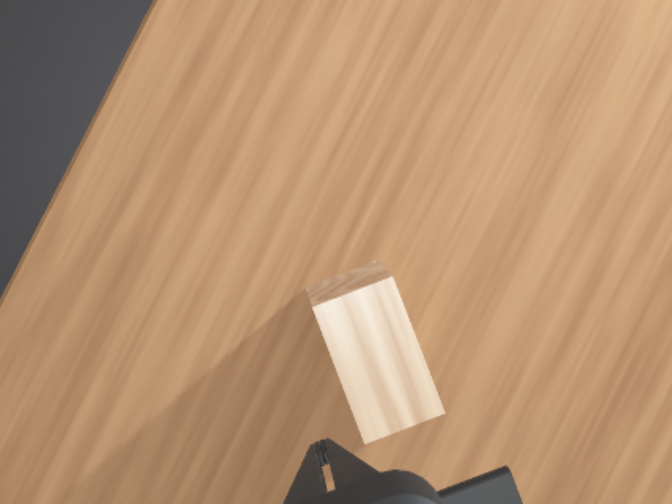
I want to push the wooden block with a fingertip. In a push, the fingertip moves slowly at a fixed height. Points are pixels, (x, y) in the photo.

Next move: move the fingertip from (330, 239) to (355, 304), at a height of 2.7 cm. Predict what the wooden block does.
It slides along with almost no turn.
